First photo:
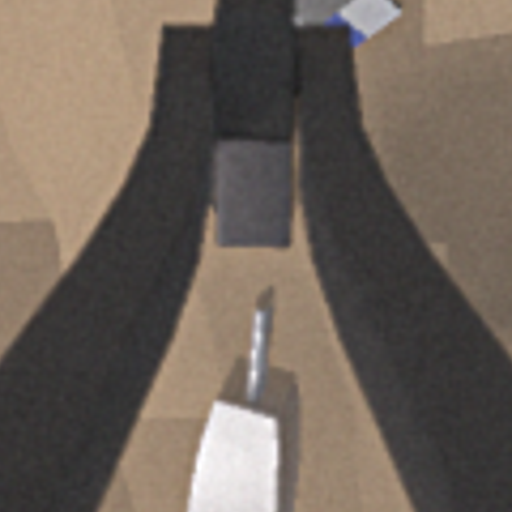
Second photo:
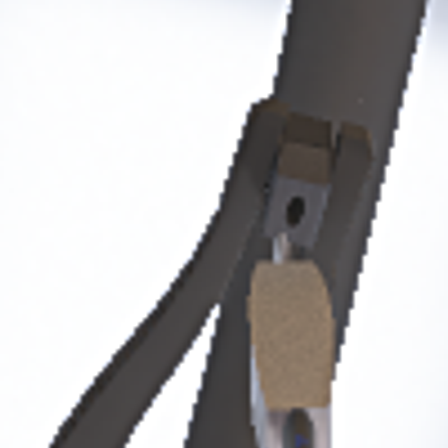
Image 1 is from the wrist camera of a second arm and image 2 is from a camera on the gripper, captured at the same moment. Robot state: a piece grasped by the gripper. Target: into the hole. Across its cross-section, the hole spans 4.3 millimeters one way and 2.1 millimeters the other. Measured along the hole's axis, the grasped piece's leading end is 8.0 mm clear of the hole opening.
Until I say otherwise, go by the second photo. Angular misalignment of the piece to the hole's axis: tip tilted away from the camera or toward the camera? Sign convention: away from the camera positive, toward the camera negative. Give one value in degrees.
-1.5
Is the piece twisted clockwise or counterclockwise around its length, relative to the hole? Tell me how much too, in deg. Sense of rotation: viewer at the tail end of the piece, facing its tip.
Hard to tell from this view: probably between 0.0 deg and 37.0 deg counterclockwise. A closer look or another angle would help.
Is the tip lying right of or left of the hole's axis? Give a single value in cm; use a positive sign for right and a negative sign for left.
-0.13
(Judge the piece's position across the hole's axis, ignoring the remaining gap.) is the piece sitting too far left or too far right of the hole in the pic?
too far left
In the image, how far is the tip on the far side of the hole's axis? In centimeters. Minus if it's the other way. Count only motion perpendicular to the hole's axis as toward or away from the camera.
0.13
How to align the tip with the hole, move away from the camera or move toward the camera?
Toward
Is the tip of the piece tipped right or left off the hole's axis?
Left
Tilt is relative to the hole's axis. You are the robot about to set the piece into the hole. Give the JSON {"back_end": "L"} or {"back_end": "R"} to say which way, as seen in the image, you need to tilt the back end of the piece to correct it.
{"back_end": "L"}
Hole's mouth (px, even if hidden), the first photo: (255, 218)
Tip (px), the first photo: (265, 298)
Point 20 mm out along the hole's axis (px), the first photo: (256, 385)
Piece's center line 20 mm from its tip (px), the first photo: (248, 459)
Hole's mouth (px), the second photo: (295, 211)
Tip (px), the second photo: (281, 246)
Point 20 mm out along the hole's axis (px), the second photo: (289, 280)
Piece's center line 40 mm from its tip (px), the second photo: (297, 428)
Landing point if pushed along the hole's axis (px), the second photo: (284, 220)
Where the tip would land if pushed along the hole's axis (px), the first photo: (266, 229)
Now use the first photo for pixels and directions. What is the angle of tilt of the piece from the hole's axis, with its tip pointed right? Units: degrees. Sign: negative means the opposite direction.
4.8
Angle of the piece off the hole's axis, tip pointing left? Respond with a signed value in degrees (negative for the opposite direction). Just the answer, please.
-4.8
